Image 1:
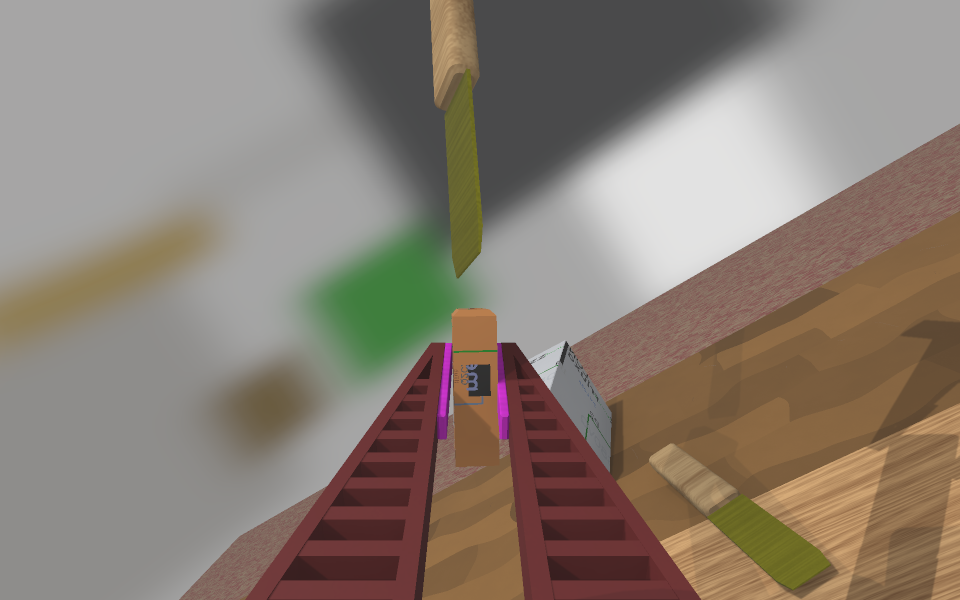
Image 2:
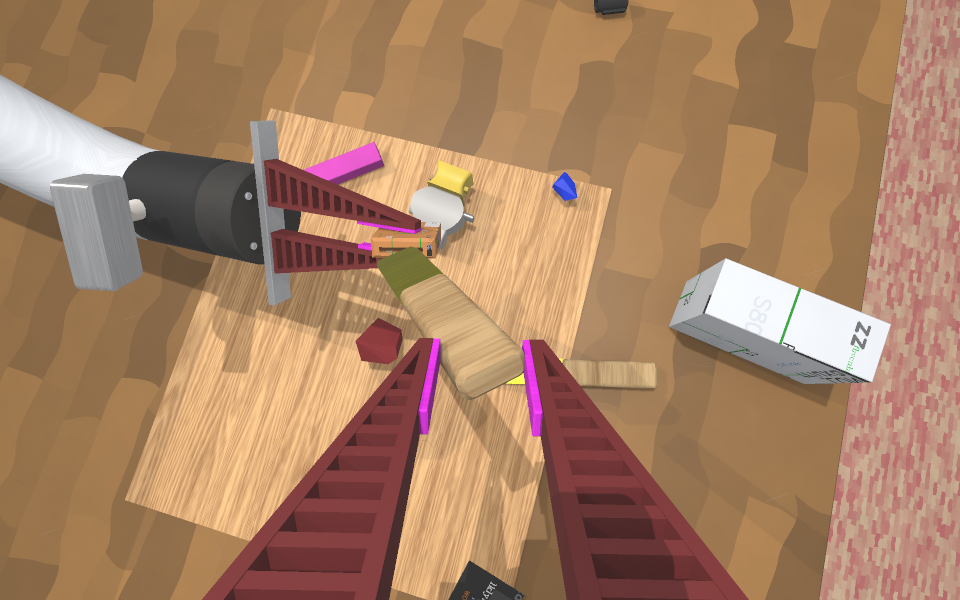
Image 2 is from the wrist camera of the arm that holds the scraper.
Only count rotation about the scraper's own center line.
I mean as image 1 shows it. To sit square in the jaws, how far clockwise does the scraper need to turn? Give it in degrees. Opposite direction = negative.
-19
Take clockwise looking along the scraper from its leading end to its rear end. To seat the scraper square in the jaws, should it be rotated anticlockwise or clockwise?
Anticlockwise
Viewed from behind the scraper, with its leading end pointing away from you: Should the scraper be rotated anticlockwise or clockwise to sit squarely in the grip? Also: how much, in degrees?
Clockwise, 19°
